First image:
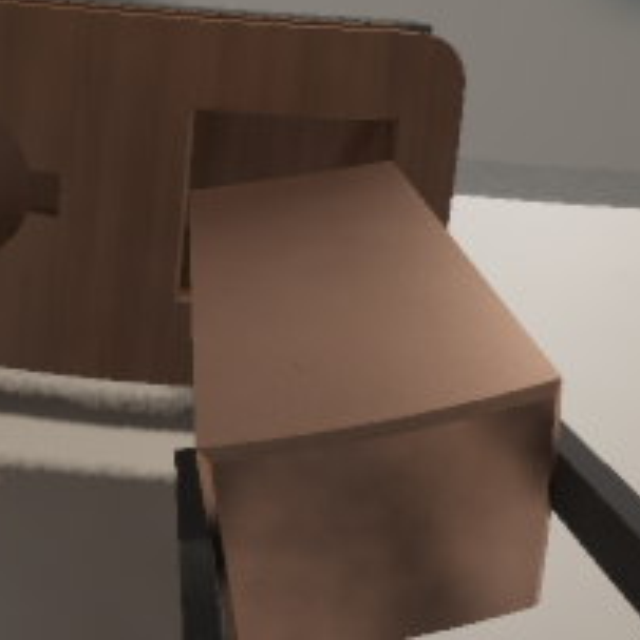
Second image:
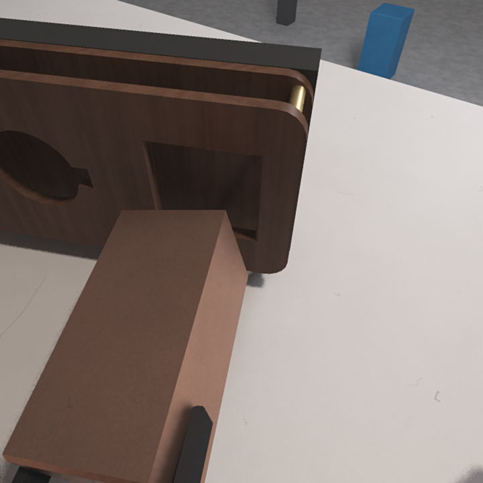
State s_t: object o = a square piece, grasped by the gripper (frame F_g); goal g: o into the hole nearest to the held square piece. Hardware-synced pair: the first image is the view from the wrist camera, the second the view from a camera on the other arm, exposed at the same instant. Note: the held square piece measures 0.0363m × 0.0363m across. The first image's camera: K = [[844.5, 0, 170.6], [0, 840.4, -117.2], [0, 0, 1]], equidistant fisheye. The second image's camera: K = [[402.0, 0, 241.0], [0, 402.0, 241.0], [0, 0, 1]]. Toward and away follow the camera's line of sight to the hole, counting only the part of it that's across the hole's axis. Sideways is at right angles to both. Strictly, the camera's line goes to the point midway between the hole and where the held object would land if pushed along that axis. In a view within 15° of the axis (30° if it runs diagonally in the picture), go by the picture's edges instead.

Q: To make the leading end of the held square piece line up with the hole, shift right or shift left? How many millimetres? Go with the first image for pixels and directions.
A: Right, 1 mm
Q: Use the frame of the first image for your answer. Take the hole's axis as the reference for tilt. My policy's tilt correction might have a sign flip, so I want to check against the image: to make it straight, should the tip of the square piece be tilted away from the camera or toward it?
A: The tip should be tilted away from the camera.
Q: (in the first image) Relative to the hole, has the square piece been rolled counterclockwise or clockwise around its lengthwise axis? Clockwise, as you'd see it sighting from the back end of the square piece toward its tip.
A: Counterclockwise
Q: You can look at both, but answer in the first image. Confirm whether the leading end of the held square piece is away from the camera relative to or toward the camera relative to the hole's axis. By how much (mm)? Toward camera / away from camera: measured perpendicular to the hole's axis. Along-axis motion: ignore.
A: Away, 3 mm
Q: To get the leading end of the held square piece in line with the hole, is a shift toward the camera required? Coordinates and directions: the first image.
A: Yes
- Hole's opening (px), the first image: x=286, y=213
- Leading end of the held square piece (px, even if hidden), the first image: x=299, y=264
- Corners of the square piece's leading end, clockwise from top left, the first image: x=195, y=193, x=384, y=165, x=394, y=324, x=217, y=352
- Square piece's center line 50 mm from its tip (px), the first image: x=349, y=419
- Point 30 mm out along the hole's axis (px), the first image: x=307, y=261
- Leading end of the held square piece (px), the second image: x=189, y=242
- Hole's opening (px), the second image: x=204, y=195
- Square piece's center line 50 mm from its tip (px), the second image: x=143, y=381
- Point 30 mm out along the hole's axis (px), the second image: x=181, y=253
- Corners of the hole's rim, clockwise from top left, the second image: x=144, y=142, x=259, y=157, x=255, y=239, x=160, y=224
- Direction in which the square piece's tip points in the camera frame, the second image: [0.19, -0.78, 0.59]
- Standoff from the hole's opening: 22 mm
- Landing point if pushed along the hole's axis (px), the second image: x=205, y=202
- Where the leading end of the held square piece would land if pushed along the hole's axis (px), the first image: x=285, y=228
